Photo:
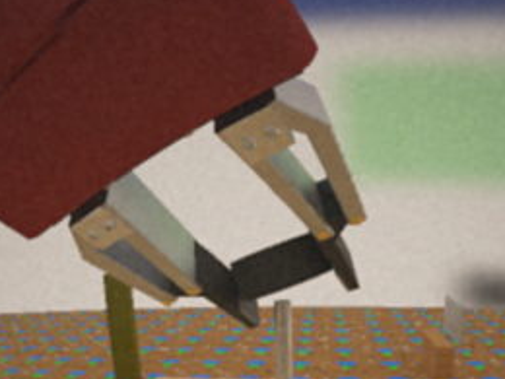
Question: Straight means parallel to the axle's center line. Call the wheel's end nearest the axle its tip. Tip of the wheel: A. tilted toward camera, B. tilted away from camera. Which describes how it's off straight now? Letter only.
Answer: A
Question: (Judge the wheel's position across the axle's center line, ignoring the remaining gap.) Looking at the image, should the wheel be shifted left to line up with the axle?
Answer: Yes
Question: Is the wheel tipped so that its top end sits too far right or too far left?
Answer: left
